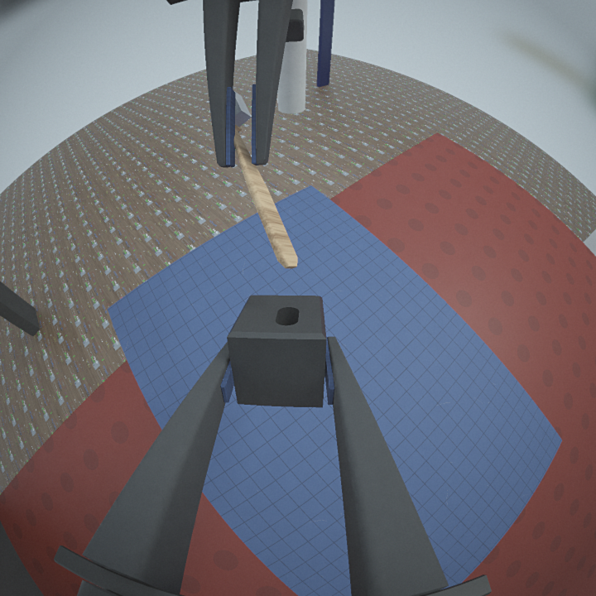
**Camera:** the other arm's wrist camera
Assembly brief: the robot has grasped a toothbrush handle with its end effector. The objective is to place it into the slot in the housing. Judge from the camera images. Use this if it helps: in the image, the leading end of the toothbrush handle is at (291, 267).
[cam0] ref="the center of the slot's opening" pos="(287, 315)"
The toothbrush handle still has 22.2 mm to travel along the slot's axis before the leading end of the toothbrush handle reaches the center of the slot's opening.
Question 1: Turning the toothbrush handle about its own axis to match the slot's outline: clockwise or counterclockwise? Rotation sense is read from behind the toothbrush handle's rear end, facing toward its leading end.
counterclockwise

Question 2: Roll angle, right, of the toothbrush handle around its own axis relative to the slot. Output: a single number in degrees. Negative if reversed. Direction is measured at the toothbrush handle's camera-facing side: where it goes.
-22

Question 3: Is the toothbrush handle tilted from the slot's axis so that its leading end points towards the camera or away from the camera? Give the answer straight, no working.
towards

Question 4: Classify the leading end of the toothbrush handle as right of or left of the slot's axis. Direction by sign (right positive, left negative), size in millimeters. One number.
+2

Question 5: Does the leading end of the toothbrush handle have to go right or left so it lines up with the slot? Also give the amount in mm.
2 mm left

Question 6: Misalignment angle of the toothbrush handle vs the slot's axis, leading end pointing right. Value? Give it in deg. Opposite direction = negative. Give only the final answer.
+21

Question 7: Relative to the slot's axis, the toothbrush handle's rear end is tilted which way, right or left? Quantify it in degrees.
21° left

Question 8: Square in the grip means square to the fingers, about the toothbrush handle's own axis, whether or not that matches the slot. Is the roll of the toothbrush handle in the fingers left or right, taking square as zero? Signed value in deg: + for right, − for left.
-28

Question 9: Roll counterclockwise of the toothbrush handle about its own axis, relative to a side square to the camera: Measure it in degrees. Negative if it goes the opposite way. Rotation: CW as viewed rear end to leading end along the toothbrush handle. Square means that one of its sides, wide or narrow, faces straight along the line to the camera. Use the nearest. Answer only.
-27

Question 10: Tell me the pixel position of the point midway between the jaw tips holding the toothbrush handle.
(242, 165)

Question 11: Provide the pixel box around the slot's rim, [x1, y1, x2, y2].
[275, 307, 299, 325]

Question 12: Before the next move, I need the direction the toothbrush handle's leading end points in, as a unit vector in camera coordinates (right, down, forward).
[0.38, 0.92, -0.09]
